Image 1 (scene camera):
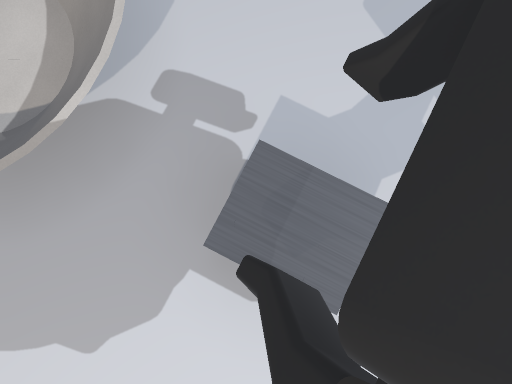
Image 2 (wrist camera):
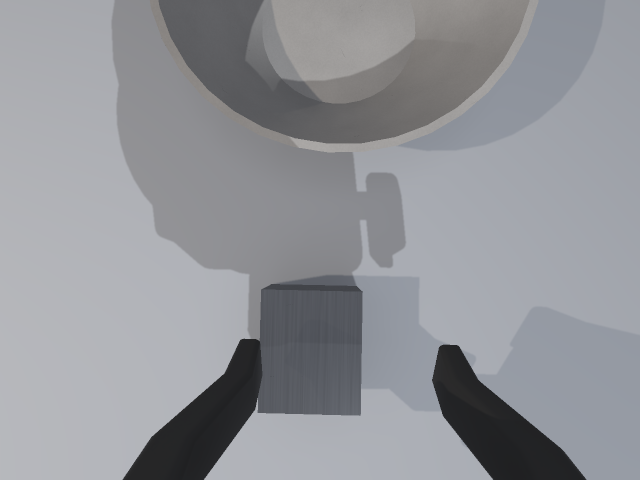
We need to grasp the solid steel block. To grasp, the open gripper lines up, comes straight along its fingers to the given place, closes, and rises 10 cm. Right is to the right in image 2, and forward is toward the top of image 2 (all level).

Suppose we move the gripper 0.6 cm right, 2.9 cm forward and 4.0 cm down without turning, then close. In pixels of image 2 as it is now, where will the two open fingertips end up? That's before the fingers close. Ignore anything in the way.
(286, 279) and (422, 282)

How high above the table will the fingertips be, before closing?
1.5 cm

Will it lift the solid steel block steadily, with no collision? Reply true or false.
false
